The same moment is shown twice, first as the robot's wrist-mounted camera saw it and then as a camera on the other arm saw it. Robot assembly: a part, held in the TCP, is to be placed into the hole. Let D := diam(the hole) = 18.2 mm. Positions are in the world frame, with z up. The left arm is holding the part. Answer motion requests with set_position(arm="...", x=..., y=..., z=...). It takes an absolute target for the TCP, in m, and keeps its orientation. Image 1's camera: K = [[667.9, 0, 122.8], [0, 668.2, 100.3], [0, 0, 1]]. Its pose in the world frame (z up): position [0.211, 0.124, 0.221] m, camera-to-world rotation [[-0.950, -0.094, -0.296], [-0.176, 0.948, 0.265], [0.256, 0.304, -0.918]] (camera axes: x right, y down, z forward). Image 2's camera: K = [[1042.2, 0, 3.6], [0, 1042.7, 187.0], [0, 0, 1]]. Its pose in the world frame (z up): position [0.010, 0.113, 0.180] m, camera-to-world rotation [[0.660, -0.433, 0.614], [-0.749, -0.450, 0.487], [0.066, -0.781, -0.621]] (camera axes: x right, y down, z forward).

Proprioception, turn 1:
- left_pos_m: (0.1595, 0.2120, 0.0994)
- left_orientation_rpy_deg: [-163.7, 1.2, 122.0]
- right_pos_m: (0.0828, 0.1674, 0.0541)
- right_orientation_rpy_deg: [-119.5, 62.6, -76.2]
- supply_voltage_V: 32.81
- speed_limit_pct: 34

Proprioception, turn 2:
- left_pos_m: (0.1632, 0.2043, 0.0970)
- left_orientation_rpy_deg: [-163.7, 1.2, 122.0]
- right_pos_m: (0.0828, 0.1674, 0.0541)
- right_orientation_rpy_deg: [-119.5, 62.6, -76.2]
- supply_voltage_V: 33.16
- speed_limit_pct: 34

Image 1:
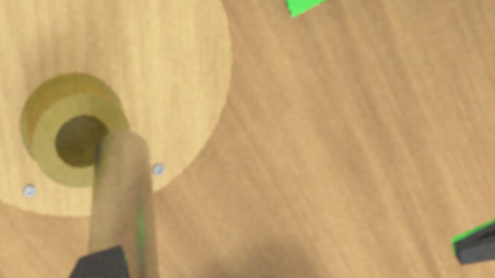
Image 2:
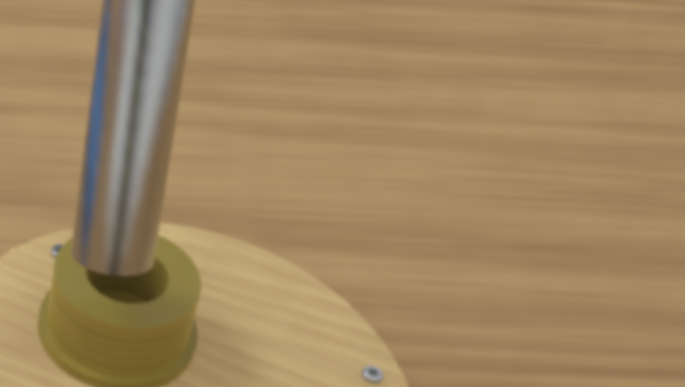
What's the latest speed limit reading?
34%
